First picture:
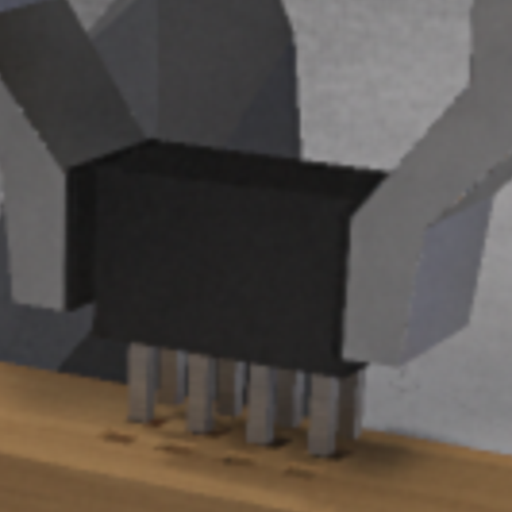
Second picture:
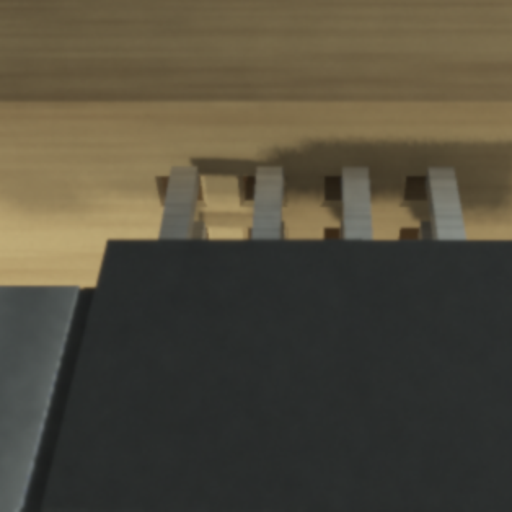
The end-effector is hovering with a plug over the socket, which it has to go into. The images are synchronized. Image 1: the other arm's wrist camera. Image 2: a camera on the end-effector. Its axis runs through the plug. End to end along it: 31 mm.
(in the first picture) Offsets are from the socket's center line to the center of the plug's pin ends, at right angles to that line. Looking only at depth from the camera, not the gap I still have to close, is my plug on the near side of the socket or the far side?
It's on the far side.

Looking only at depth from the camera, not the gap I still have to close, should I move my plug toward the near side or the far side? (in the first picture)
Toward the near side.

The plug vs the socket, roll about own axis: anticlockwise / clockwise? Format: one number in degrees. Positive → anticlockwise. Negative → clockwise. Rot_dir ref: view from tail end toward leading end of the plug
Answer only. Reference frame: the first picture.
0.0
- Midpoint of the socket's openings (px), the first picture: x=223, y=444
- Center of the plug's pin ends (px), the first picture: x=244, y=426
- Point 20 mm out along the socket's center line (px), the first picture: x=230, y=281
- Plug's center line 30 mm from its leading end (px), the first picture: x=255, y=180
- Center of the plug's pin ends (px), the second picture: x=312, y=202
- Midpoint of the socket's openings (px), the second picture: x=303, y=217
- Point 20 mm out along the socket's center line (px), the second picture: x=301, y=409
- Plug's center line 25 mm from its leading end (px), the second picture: x=311, y=467
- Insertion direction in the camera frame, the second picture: [0.00, -0.66, 0.75]
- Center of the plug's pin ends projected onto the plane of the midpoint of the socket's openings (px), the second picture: x=312, y=192
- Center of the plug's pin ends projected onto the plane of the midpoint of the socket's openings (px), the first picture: x=243, y=437
